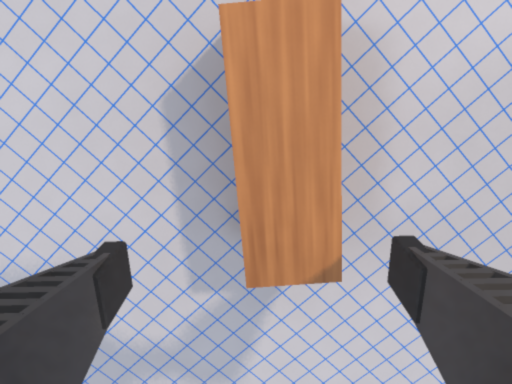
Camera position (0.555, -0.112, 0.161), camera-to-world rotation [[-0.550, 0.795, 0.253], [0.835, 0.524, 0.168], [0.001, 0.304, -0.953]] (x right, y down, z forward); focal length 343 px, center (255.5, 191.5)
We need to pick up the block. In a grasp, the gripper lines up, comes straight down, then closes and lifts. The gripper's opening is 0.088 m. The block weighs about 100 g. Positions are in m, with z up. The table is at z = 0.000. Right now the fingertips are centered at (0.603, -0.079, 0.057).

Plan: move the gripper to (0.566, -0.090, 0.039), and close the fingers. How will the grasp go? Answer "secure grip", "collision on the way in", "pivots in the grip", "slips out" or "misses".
secure grip

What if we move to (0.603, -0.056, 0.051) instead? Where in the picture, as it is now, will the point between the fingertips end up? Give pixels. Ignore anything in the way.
(310, 283)

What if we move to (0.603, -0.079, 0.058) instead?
(259, 263)
